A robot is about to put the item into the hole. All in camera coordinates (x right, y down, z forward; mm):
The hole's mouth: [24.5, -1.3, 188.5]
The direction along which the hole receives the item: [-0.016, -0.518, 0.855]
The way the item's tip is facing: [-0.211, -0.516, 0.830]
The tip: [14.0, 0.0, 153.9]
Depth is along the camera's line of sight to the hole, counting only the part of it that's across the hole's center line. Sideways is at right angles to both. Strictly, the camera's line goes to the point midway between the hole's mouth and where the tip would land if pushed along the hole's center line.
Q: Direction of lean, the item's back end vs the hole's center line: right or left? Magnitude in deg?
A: Right, 11 degrees
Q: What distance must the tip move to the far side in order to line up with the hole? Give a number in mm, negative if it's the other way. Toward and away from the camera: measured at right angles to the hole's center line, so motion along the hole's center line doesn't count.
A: 19.0
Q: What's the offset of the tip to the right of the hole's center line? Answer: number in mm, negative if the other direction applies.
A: -6.7
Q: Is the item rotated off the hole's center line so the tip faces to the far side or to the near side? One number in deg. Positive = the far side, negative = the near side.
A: -3
